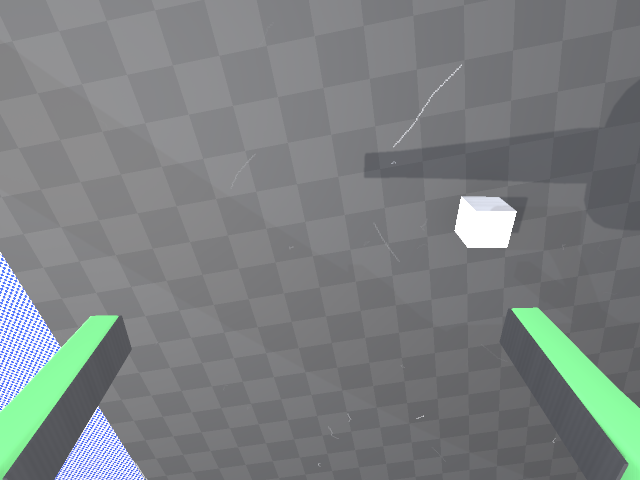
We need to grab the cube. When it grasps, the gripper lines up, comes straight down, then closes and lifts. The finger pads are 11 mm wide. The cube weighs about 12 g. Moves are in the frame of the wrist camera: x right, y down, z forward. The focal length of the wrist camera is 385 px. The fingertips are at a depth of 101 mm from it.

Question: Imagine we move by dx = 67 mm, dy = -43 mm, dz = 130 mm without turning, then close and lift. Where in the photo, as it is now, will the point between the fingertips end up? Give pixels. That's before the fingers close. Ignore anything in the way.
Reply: [429, 207]

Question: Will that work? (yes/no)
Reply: no
